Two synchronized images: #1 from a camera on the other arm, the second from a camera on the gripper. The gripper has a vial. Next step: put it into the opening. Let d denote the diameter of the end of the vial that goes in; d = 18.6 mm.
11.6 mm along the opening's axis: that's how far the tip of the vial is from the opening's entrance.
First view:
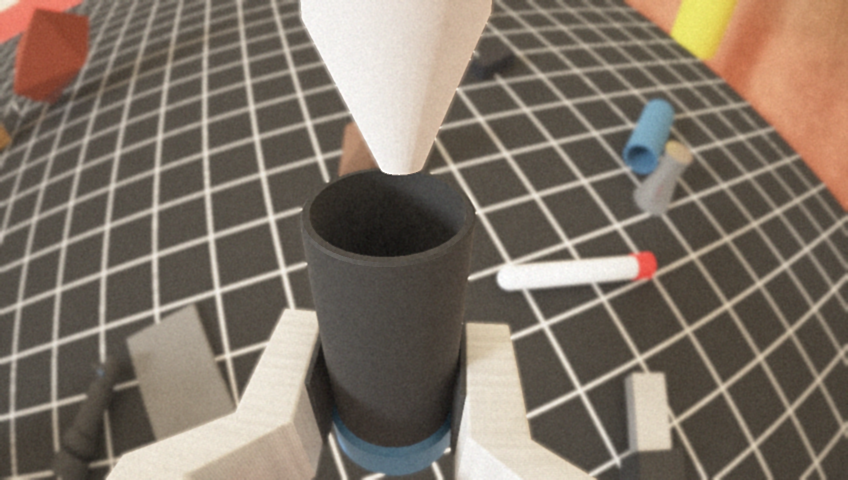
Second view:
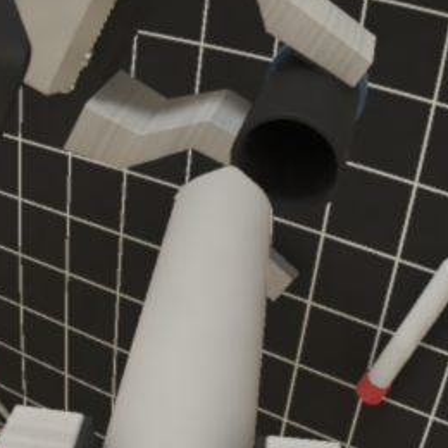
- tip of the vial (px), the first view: x=401, y=166
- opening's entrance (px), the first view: x=387, y=207
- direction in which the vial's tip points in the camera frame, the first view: [0.01, 0.86, 0.51]
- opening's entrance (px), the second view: x=286, y=166
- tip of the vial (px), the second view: x=230, y=176
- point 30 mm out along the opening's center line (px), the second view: x=260, y=235
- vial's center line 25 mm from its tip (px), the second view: x=218, y=240
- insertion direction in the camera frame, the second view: [0.22, -0.59, 0.78]
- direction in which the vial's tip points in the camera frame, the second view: [0.09, -0.61, 0.79]
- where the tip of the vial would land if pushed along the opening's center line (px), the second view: x=242, y=153
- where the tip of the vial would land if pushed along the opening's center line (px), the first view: x=401, y=249
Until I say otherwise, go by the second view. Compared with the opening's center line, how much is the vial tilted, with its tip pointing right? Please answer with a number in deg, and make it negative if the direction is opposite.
-7
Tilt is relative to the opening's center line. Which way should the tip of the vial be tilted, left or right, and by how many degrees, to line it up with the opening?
Right, 7 degrees
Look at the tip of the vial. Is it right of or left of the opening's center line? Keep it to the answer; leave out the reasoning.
left
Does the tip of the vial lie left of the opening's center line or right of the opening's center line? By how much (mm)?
9.9 mm left
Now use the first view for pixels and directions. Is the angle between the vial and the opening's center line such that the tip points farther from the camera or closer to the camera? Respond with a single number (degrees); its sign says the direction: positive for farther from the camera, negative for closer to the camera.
-7
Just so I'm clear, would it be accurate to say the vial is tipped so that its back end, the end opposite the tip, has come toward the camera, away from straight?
No
